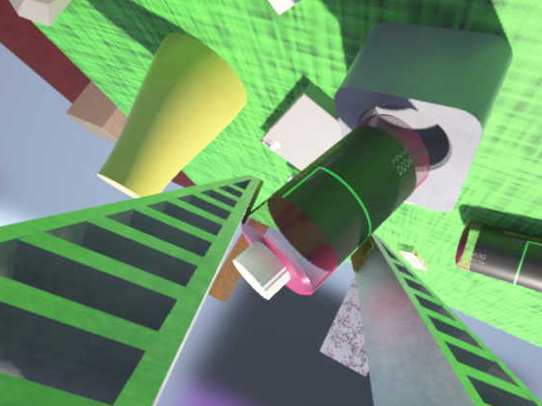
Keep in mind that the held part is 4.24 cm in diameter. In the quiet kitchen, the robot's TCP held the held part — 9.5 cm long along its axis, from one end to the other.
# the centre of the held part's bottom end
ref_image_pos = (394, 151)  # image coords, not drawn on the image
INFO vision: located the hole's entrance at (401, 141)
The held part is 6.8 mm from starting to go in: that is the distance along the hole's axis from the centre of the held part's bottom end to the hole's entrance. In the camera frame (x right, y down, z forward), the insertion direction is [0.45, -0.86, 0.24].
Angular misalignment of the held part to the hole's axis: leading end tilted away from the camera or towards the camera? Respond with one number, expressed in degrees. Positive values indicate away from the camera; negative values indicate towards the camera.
10
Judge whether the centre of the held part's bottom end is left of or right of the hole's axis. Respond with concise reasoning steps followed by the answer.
Leading end at (394, 151), hole at (401, 141)
Gap along the axis ≈ 6.8 mm
Pushed straight in, it lands at (399, 140)
Its miss has a component of 2.1 px left
Scale that way ≈ 1.99 px/mm
Offset = 2.1 / 1.99 = 1.1 mm
Final answer: Left
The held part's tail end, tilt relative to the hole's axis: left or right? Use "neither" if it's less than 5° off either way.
Left
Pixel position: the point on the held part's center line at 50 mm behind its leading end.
(326, 211)
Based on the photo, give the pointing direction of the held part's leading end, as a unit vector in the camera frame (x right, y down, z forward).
[0.70, -0.63, 0.34]
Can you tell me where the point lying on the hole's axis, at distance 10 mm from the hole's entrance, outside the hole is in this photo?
(393, 157)
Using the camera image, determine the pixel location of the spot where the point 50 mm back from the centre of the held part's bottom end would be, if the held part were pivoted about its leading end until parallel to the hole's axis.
(352, 237)
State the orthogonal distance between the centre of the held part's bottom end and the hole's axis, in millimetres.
1.1 mm
